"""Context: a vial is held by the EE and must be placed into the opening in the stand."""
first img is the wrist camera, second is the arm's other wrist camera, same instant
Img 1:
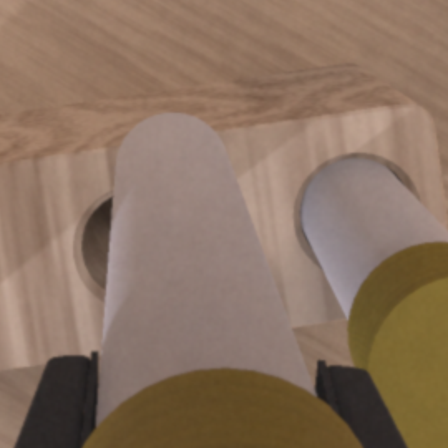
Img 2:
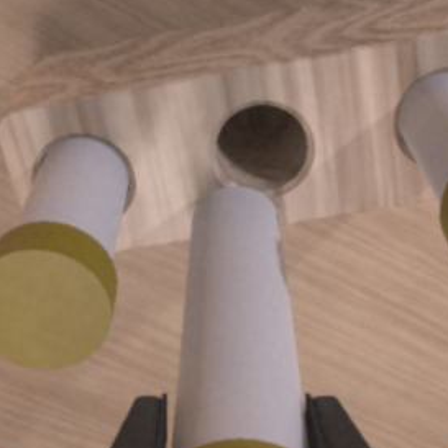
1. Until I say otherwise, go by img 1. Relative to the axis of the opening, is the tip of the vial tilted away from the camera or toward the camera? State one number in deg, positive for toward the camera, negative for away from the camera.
1
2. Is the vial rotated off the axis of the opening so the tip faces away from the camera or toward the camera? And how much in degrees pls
1° toward
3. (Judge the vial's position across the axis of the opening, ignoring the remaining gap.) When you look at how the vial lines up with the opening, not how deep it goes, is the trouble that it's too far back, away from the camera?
No
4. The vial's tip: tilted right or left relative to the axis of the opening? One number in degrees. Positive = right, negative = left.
-1
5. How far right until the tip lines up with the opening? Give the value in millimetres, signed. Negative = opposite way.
-9.0
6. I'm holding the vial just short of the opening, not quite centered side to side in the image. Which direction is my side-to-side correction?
Leftward.
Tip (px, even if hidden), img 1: [172, 167]
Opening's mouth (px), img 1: [137, 248]
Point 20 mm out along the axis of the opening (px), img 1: [136, 282]
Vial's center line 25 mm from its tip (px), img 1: [177, 202]
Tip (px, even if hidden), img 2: [235, 225]
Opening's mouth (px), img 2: [262, 151]
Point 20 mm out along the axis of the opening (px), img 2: [265, 177]
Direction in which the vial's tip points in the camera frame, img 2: [0.02, -0.45, 0.89]
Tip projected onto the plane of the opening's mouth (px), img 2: [235, 217]
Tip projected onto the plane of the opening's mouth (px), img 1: [171, 161]
